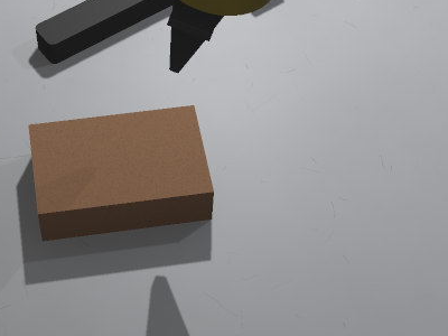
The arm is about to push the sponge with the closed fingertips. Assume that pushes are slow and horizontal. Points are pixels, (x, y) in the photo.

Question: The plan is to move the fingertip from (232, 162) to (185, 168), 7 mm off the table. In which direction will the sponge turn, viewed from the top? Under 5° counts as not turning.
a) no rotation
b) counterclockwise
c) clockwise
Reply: a
